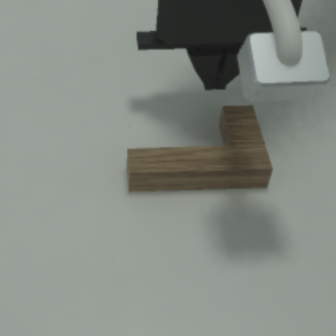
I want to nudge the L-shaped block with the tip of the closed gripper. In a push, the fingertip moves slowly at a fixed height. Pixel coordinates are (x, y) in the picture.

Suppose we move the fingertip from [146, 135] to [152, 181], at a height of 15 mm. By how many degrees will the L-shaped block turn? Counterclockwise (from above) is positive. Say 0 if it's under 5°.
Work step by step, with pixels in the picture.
In the picture, it goes mostly down.
The center of mass is at [210, 157]. Projected to the push's height, it's at [211, 153].
The push's line passes left of the center of mass.
Pushing down, left of the center of mass, turns it counterclockwise.
Answer: 27
